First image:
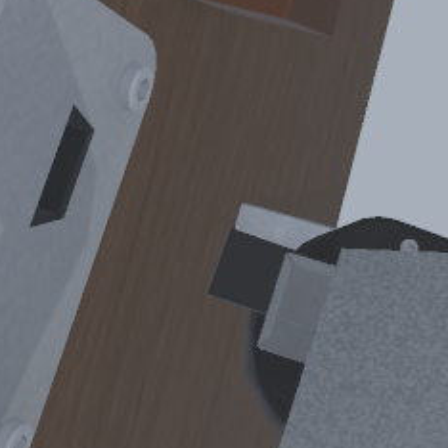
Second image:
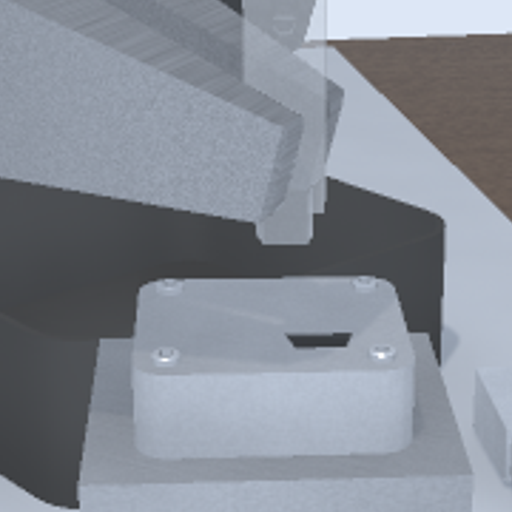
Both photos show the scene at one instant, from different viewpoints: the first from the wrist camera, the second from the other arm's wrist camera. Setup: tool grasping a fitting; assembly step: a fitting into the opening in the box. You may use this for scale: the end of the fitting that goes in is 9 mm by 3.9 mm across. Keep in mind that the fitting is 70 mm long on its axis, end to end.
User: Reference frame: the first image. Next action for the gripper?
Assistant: Move the fitting 6.0 mm toward the top of the picture and 8.2 mm to the near side. Then guide it straight in.
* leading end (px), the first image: (276, 300)
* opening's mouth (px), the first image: (65, 169)
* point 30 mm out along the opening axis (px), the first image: (371, 256)
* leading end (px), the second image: (285, 240)
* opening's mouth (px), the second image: (319, 340)
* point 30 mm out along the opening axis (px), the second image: (321, 169)
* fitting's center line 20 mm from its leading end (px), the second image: (284, 117)
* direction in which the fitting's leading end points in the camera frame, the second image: [-0.02, 0.92, 0.40]
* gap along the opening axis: 20.8 mm
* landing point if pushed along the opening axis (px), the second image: (285, 360)
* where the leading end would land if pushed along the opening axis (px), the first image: (79, 241)
